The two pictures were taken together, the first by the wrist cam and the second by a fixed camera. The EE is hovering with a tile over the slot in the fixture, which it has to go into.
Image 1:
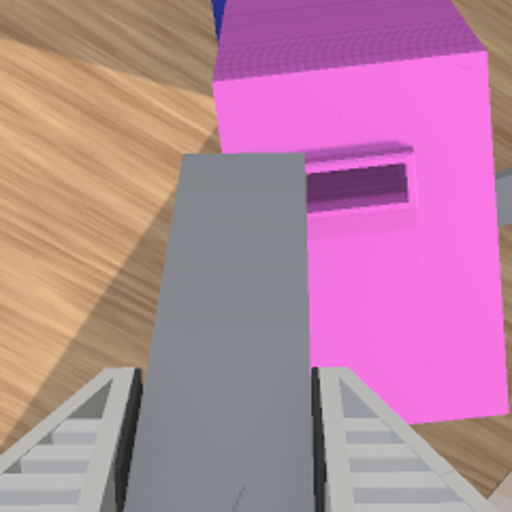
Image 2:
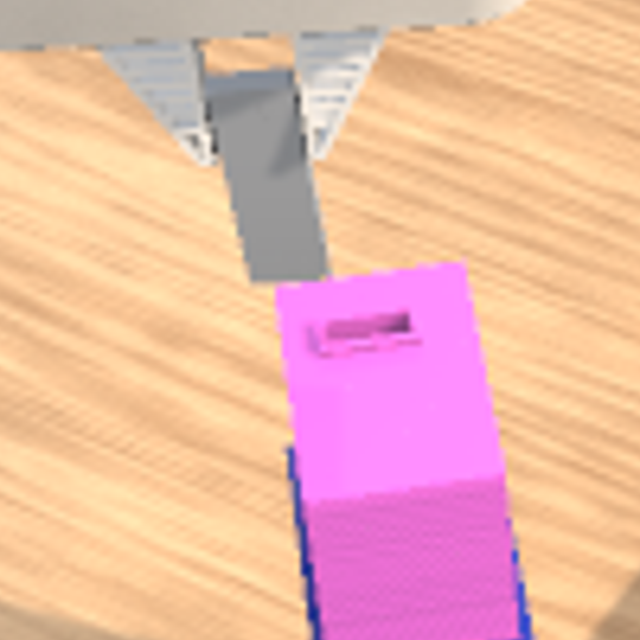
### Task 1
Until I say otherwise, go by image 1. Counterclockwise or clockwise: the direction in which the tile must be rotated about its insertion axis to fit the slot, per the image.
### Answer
counterclockwise

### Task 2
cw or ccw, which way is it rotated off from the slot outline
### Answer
cw

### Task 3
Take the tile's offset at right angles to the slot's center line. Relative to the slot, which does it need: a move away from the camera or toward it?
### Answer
away

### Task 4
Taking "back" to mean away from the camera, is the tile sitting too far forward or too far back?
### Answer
too far forward

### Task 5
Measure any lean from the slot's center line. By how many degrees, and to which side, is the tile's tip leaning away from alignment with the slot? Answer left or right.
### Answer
2 degrees, right

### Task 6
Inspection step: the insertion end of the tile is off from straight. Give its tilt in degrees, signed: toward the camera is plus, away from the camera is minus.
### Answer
11°

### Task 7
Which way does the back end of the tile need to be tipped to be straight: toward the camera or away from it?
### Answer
The back end needs to be tipped toward the camera.

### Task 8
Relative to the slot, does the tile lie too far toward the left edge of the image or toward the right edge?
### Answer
It lies too far toward the left edge.

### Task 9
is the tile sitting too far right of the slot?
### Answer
no
